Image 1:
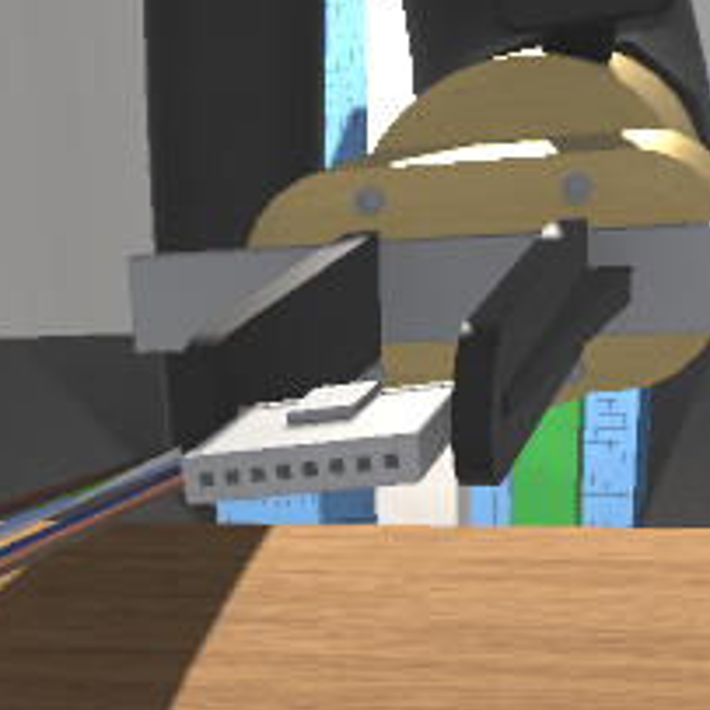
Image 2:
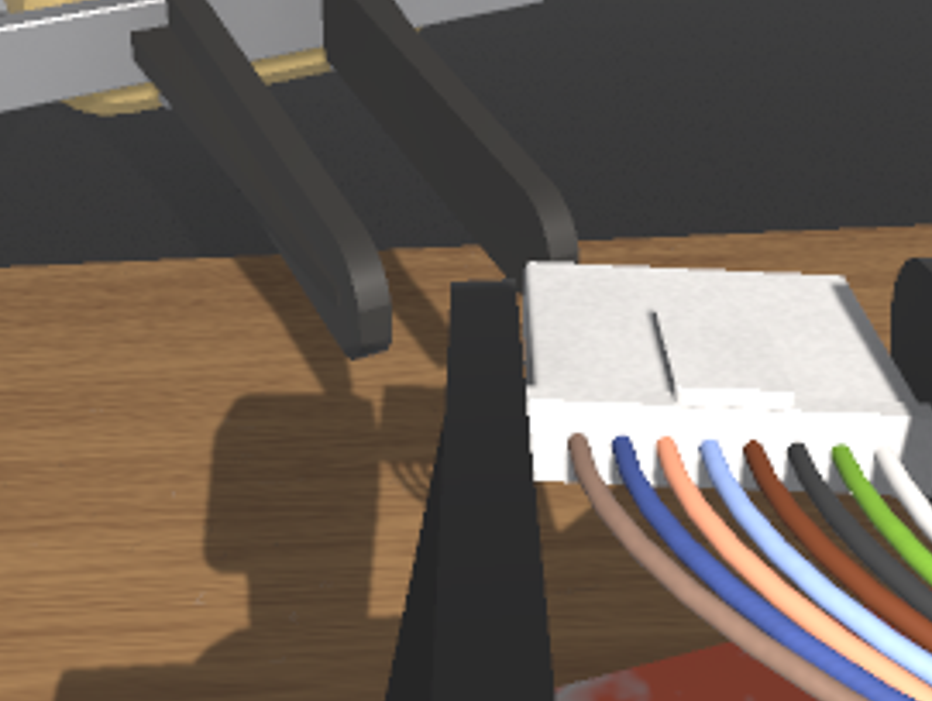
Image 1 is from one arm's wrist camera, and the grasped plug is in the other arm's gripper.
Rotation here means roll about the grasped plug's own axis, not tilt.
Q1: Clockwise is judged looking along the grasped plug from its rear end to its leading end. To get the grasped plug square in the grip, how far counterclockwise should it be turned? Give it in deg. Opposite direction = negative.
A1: 6
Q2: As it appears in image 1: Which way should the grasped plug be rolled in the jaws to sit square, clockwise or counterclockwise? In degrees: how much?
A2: clockwise, 6 deg
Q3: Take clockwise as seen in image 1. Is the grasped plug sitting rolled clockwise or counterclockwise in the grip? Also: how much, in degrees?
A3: counterclockwise, 6 deg
